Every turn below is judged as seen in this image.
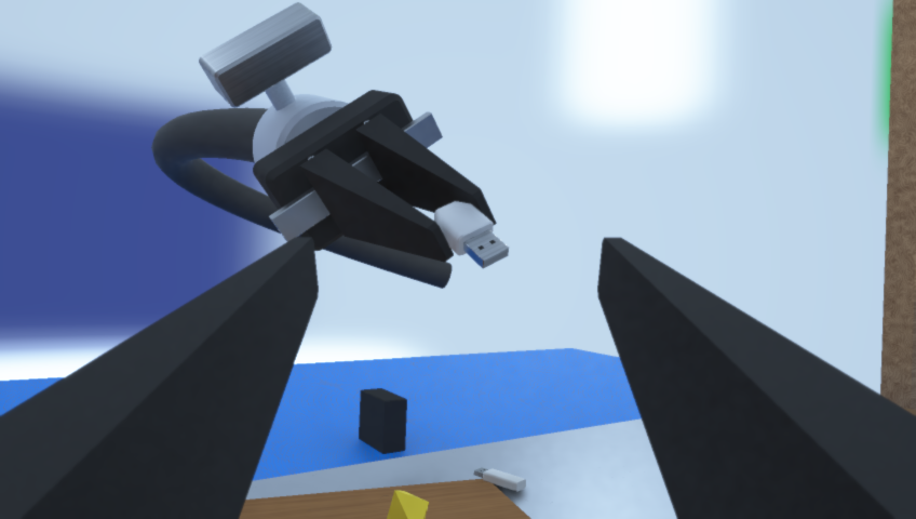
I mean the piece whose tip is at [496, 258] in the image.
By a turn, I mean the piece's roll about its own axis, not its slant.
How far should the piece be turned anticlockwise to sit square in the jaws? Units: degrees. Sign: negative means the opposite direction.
14.5

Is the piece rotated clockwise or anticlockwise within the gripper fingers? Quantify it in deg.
clockwise, 14.5°
